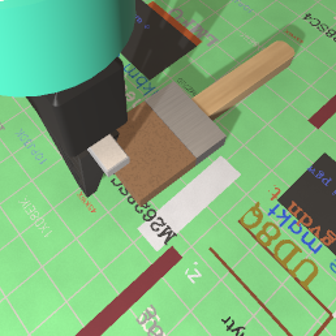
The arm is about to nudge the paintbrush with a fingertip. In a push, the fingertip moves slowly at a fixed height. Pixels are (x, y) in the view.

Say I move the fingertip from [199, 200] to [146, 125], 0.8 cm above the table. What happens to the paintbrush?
It slides, and turns clockwise by about 25° (seen from above).
